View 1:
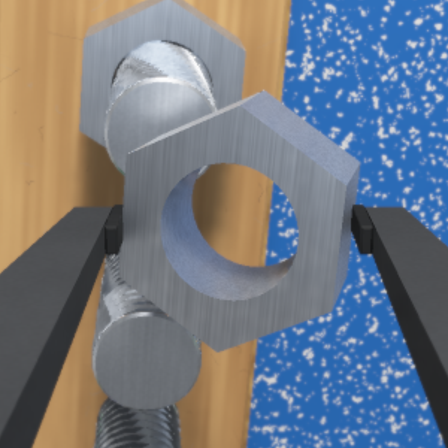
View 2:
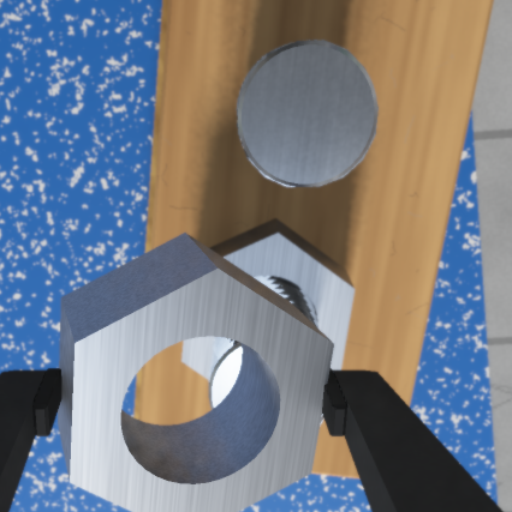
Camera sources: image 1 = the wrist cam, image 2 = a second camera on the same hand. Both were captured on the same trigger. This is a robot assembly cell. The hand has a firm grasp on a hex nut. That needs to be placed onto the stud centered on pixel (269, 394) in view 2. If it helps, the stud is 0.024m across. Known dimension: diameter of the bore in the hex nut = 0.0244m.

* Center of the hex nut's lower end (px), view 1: (253, 205)
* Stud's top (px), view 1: (162, 135)
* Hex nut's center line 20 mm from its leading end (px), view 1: (228, 232)
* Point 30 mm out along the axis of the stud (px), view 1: (163, 177)
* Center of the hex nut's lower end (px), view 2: (172, 361)
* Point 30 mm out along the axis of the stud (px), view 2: (273, 465)
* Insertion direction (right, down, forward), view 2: [0.07, -0.38, 0.92]
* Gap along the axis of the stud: 13.1 mm
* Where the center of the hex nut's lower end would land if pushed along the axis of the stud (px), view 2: (179, 337)
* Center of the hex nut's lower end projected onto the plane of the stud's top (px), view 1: (247, 185)
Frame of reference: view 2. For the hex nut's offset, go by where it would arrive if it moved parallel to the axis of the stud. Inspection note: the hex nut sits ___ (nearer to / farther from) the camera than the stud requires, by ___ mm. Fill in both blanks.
Nearer to, 9.5 mm
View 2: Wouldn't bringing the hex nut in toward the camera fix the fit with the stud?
No
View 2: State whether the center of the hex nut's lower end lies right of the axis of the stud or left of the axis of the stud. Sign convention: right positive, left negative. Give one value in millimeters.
-17.7
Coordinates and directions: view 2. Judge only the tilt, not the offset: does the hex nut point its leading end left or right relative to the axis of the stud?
Left
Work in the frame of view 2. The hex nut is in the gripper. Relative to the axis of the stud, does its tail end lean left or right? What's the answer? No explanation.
Right
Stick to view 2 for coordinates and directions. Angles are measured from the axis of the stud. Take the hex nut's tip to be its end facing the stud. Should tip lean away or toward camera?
away
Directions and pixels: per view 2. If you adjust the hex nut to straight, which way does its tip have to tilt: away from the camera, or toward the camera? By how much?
Away from the camera, 3 degrees
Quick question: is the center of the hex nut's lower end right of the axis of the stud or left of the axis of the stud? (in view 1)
Right
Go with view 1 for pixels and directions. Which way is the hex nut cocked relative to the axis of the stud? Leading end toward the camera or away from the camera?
Away
